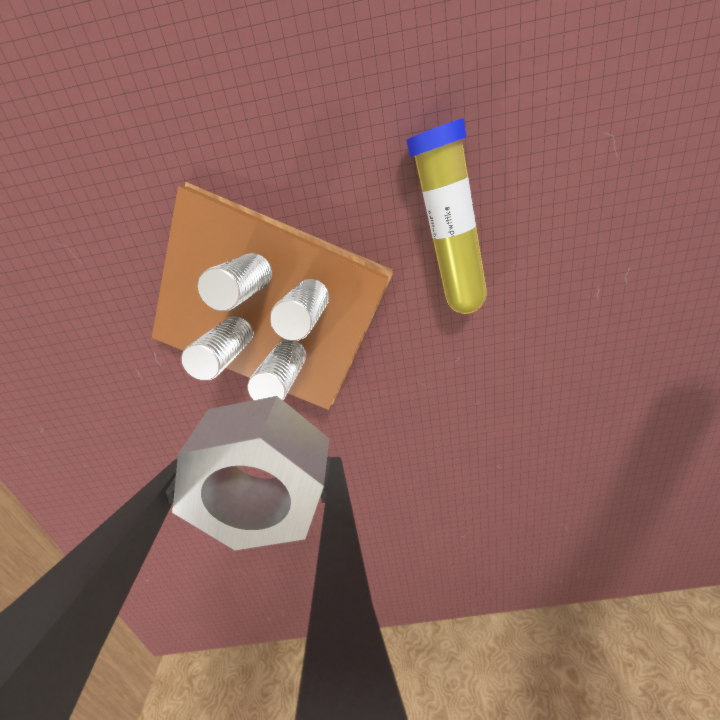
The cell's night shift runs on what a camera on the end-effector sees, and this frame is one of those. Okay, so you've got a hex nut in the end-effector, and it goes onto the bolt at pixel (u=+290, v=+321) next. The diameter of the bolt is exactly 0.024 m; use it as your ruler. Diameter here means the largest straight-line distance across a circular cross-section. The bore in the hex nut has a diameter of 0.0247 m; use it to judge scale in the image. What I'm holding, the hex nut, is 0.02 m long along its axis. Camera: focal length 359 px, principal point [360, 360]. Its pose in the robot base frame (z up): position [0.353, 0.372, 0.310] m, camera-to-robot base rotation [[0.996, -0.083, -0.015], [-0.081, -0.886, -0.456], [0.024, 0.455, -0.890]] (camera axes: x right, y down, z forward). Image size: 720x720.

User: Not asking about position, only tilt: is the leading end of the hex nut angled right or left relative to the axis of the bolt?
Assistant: left

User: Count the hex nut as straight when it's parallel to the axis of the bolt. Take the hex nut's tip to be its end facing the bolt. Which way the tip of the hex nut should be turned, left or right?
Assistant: It should be turned to the right.

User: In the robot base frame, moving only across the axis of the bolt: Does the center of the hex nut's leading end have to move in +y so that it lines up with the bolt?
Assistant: yes

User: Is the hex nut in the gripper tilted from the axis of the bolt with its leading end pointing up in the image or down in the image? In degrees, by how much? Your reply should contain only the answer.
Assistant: up, 2 deg

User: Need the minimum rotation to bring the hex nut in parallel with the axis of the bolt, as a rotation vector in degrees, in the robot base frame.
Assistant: [-2, -5, 0]

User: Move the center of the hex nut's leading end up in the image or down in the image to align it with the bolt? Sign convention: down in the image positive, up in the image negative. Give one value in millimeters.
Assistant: -14.4

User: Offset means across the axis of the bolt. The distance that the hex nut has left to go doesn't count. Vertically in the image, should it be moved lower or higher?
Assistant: Higher

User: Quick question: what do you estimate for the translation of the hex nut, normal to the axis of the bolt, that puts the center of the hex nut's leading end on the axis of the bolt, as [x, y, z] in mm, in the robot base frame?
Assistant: [-13.1, 15.4, -2.4]

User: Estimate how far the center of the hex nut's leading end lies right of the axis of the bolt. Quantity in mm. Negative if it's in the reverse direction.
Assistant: +14.5

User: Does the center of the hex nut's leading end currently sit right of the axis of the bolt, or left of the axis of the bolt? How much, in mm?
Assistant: right, 14.5 mm

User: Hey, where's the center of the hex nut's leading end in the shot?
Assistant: [264, 450]

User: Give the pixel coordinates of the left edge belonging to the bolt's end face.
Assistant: [270, 320]

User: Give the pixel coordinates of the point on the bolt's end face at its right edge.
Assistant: [310, 321]

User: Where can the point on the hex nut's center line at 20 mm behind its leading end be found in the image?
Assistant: [246, 498]

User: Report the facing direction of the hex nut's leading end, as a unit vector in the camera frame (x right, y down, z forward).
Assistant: [0.00, -0.44, 0.90]

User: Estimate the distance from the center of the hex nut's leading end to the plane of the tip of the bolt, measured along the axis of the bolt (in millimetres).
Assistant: 89.9 mm

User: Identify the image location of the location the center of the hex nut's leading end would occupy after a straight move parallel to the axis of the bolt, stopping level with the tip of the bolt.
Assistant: [318, 346]

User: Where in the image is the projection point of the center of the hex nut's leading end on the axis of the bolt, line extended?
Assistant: [214, 410]
